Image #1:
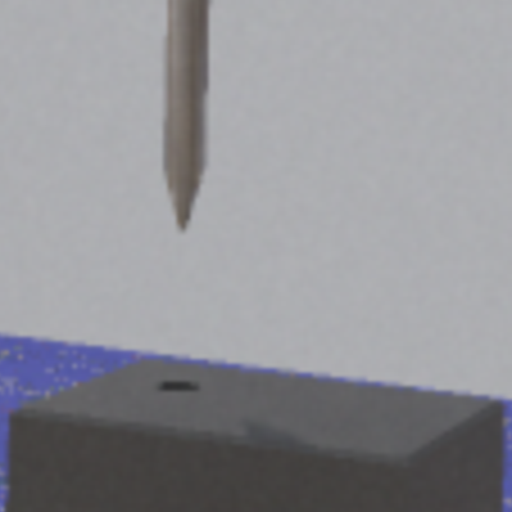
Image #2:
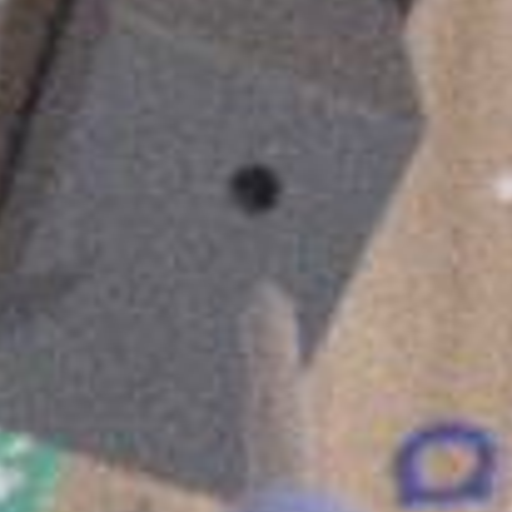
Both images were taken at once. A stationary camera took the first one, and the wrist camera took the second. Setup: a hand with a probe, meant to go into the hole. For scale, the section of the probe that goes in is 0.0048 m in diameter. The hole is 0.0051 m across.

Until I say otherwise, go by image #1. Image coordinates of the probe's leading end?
[182, 231]
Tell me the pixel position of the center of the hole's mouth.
[178, 386]
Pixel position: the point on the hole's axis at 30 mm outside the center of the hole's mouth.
[187, 120]
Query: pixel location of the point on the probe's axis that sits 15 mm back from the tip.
[185, 98]
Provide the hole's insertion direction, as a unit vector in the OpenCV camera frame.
[-0.03, 1.00, -0.05]
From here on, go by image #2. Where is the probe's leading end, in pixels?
[262, 277]
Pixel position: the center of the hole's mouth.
[254, 189]
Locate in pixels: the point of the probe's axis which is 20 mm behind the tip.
[272, 395]
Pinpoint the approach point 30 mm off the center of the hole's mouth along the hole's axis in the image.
[266, 351]
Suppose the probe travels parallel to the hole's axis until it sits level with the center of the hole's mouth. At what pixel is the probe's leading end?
[254, 188]
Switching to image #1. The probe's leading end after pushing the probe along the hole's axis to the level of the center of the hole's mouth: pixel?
[177, 386]
